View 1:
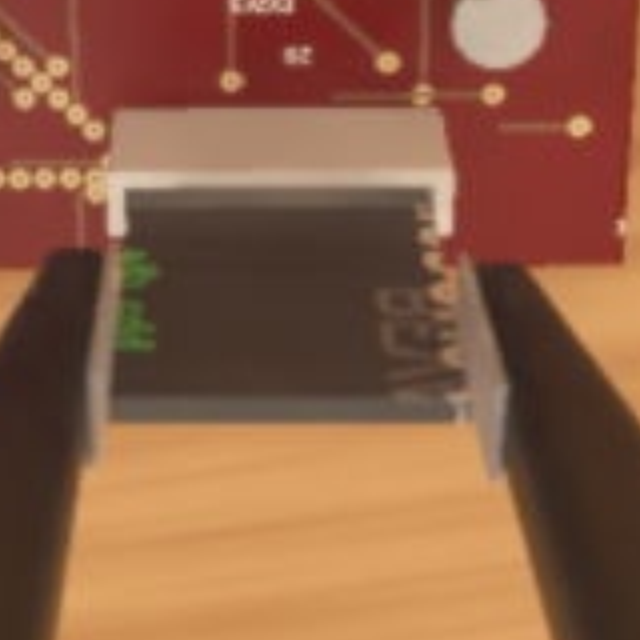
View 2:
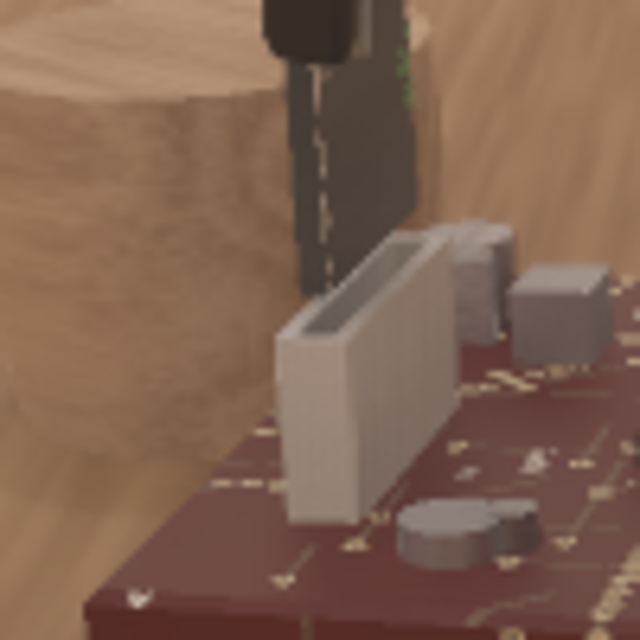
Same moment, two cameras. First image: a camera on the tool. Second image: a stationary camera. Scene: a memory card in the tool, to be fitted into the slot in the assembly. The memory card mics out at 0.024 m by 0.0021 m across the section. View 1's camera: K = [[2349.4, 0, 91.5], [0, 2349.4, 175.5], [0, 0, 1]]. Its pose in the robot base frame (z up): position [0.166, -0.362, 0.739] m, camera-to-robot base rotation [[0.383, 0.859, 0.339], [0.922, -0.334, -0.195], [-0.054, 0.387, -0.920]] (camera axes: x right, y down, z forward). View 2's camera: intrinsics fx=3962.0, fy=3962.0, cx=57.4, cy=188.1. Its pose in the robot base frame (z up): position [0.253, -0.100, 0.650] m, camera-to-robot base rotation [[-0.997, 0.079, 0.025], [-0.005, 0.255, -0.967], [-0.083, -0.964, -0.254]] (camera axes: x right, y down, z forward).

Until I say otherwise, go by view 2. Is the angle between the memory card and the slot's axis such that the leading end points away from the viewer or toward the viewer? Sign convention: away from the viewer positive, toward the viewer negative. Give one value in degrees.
0
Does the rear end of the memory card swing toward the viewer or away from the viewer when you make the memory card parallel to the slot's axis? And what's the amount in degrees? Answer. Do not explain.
0°
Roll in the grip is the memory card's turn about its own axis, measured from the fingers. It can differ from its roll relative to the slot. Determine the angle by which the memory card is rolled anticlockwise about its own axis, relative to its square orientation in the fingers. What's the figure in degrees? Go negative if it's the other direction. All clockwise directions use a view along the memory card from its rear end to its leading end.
2
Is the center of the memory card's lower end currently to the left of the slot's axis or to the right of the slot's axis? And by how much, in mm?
0 mm
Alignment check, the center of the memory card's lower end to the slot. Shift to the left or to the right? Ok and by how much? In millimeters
0 mm
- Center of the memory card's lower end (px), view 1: (279, 217)
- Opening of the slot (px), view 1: (279, 203)
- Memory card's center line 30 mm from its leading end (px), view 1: (287, 397)
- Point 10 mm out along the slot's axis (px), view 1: (281, 255)
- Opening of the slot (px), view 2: (365, 285)
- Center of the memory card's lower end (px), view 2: (361, 252)
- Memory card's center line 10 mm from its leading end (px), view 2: (353, 122)
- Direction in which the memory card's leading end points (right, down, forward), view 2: [0.08, 0.96, 0.25]
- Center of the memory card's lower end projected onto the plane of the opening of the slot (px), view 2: (364, 285)
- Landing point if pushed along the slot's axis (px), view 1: (278, 204)
